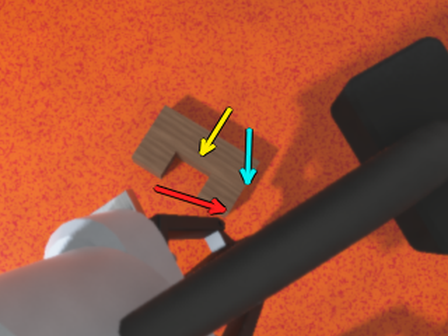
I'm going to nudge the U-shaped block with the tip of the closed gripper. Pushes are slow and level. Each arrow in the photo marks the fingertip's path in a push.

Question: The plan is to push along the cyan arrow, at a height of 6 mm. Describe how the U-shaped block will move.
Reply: It slides, and turns clockwise by about 25° (seen from above).
